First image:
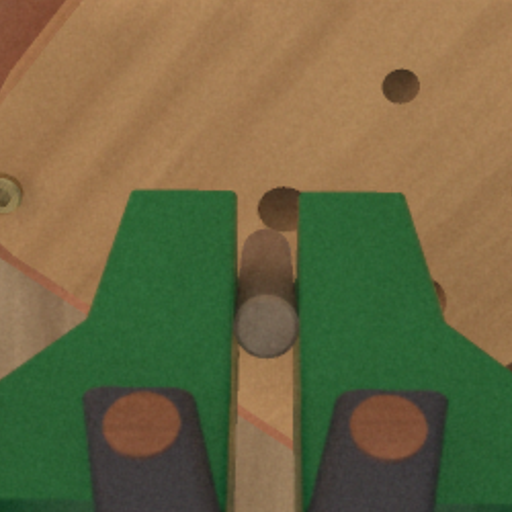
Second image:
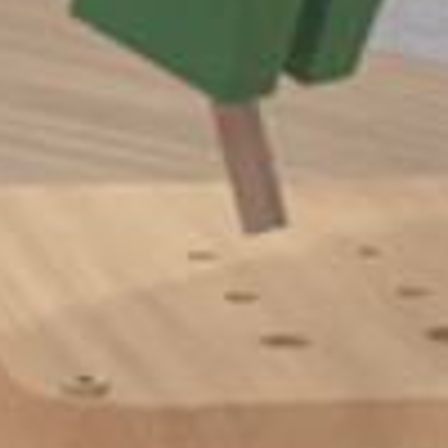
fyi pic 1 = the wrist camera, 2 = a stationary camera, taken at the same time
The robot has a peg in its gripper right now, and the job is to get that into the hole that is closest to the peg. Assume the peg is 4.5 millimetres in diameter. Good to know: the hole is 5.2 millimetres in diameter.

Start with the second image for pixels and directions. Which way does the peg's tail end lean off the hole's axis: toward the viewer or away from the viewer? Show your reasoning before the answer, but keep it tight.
If it were straight, the peg would be seen about 77° from end-on
It's seen about 90° from end-on
Its tail end leans 90 - 77 = 13° away from the viewer, so its tip points toward the viewer
Final answer: away
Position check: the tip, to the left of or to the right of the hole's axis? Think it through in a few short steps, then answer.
Tip at (267, 232), hole at (286, 341)
Gap along the axis ≈ 10.8 mm
Pushed straight in, it lands at (264, 341)
Its miss has a component of 22.1 px to the left
Scale that way ≈ 10.45 px/mm
Offset = 22.1 / 10.45 = 2.1 mm
Final answer: left
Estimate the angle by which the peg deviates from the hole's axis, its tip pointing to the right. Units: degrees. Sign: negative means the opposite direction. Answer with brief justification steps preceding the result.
Tip at (267, 232)
10 mm back along its center line: (240, 130)
If it were straight, that would be at (270, 129)
The difference has a component of 29.8 px to the left
At about 10.57 px/mm, that's 29.8 / 10.57 = 2.8 mm
Its tail end leans asin(2.8 / 10) = 16° that way, so its tip points to the right
Final answer: +16
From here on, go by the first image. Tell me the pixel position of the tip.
(266, 252)
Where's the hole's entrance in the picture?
(283, 210)
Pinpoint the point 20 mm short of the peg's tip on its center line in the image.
(266, 295)
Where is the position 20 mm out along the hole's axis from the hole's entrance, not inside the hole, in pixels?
(285, 319)
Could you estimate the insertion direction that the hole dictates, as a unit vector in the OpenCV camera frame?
[0.01, -0.47, 0.88]
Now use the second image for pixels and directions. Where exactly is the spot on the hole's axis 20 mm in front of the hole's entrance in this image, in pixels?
(292, 136)
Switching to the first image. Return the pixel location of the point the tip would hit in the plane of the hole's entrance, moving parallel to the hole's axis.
(267, 198)
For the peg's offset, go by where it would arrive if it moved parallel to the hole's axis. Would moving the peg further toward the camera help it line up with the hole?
No
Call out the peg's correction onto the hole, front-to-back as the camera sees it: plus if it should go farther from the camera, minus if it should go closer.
+1.4 mm
